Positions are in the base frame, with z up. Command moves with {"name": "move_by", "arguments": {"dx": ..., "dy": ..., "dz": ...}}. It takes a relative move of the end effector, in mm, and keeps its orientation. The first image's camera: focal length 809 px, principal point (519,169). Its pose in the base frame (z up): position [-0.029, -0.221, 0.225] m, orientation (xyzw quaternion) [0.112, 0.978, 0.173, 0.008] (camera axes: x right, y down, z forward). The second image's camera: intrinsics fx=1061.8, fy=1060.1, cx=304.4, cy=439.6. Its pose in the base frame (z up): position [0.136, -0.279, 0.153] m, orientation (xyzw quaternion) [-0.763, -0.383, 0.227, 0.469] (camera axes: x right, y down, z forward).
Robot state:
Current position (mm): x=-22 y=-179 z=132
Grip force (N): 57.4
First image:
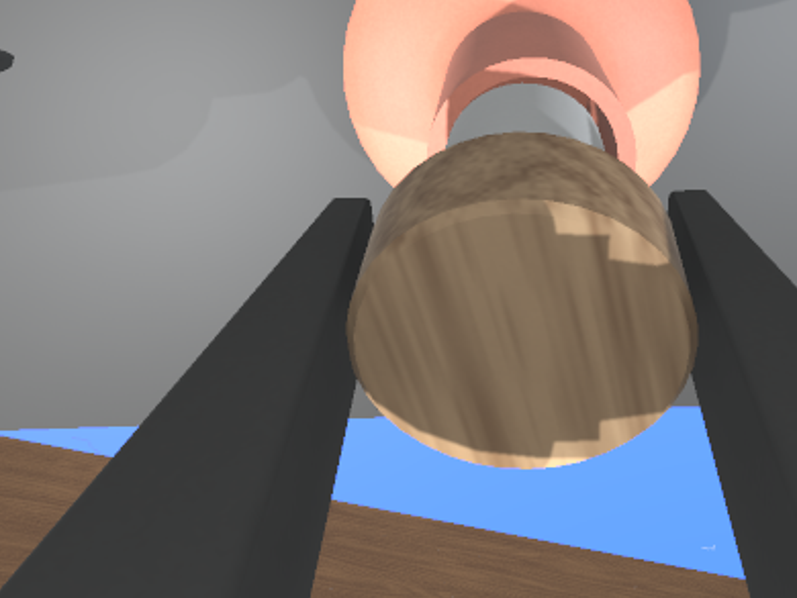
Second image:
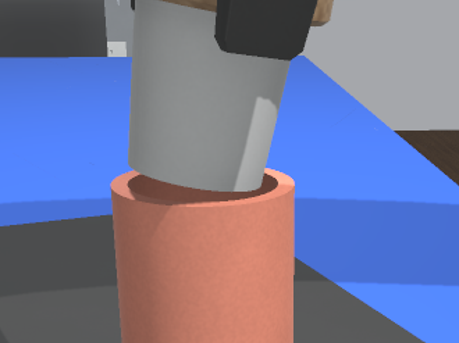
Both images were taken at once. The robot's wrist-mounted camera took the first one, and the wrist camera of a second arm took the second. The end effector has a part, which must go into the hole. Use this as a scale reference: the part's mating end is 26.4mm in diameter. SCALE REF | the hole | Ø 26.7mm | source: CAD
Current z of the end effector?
132
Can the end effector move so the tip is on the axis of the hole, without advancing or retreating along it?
{"name": "move_by", "arguments": {"dx": -1, "dy": 2, "dz": 0}}
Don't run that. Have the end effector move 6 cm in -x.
{"name": "move_by", "arguments": {"dx": -60, "dy": 0, "dz": 0}}
